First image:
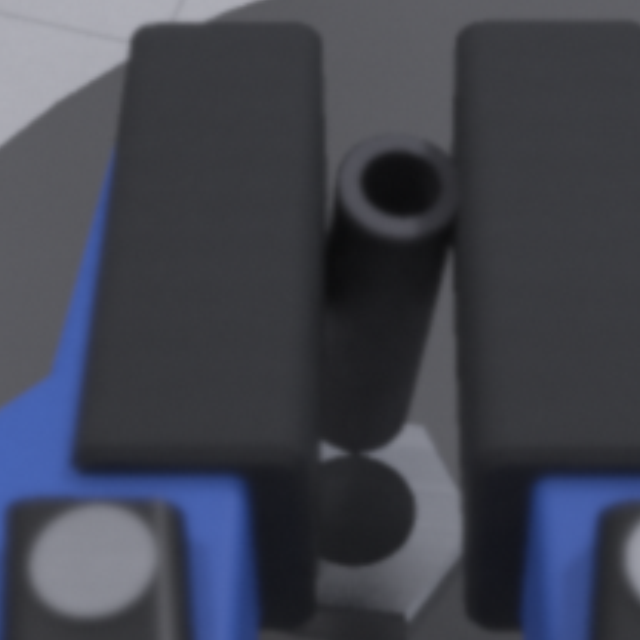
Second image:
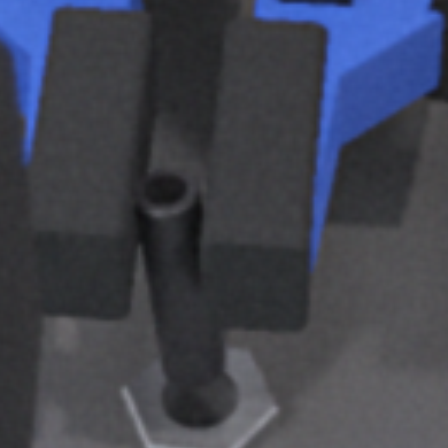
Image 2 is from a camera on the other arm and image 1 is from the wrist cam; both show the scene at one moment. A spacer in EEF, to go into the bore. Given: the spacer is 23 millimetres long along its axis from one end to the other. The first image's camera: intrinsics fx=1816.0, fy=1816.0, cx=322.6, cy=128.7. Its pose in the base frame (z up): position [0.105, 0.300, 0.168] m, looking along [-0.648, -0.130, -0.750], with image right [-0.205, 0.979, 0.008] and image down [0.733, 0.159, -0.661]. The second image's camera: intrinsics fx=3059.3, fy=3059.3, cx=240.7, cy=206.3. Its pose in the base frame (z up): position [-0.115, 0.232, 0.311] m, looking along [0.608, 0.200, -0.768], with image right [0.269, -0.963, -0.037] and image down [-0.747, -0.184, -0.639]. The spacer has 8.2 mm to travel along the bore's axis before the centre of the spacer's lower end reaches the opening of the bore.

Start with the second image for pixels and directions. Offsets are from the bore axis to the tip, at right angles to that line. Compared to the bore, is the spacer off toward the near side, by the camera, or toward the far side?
Toward the near side, 2 mm.
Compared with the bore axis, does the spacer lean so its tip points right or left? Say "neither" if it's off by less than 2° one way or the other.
Right
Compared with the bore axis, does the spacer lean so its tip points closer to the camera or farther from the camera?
Closer
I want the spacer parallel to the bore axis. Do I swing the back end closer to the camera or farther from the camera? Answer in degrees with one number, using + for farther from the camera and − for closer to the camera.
-6
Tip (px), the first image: (356,405)
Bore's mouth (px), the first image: (353,509)
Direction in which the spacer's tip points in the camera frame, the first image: [-0.08, 0.58, 0.81]
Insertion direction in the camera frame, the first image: [-0.01, 0.66, 0.75]
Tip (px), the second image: (194,363)
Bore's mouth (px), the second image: (200,396)
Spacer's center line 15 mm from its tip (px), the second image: (175,252)
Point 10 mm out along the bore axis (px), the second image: (195,334)
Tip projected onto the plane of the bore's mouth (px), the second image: (198,414)
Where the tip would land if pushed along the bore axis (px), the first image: (353,478)
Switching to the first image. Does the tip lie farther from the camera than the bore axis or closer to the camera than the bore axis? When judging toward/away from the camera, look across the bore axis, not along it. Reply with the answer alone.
Farther
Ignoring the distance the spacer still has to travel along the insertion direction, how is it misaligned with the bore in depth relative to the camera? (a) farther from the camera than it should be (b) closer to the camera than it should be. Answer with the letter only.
a
